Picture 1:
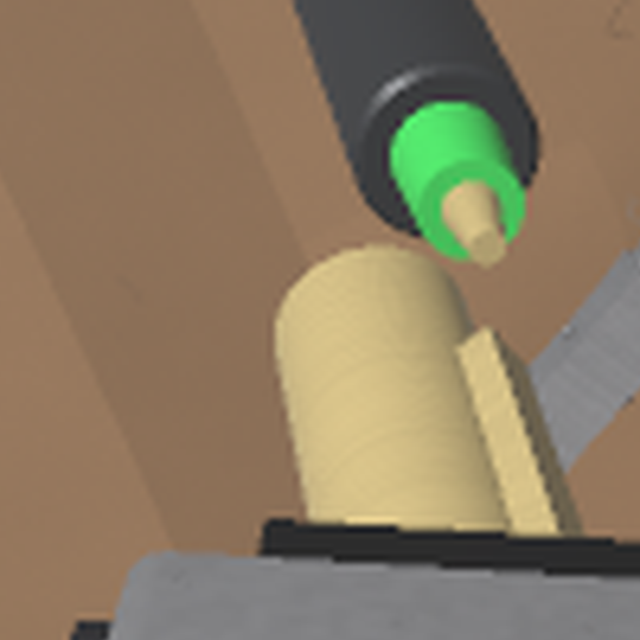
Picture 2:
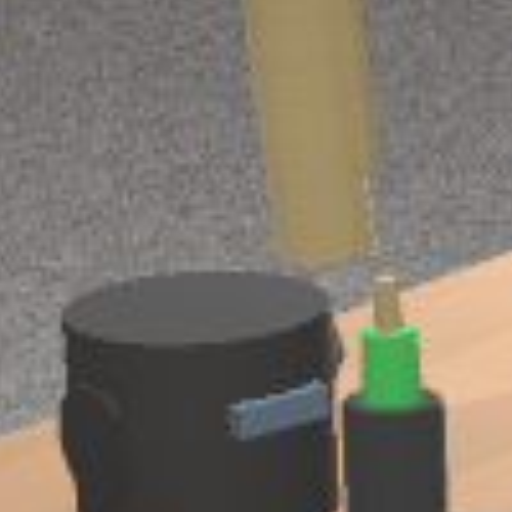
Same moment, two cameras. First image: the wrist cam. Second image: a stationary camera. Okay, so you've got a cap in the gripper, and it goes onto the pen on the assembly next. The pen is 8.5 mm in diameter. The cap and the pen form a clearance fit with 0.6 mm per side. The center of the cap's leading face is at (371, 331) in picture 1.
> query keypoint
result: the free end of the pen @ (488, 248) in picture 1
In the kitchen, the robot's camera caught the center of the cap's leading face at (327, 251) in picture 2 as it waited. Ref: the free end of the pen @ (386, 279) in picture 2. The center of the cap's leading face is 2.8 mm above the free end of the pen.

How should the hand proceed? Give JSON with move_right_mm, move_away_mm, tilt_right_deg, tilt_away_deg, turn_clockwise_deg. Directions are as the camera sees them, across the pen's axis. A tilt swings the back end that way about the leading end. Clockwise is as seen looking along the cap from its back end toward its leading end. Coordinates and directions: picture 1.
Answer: {"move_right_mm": 9.4, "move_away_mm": -1.3, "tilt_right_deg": 2, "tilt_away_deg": -5, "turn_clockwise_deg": 0}
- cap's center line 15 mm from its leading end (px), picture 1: (403, 453)
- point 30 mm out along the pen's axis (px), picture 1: (580, 458)
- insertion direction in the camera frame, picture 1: [-0.14, -0.45, 0.88]
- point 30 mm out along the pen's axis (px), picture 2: (376, 57)
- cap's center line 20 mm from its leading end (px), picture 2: (307, 107)
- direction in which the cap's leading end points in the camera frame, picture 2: [0.11, 0.92, 0.38]
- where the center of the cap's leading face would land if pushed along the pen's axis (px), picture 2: (328, 271)
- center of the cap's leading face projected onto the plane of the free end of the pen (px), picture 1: (366, 313)
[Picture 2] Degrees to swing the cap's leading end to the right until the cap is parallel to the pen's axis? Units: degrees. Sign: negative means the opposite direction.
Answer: -5
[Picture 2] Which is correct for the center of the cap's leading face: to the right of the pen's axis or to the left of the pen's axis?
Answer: left
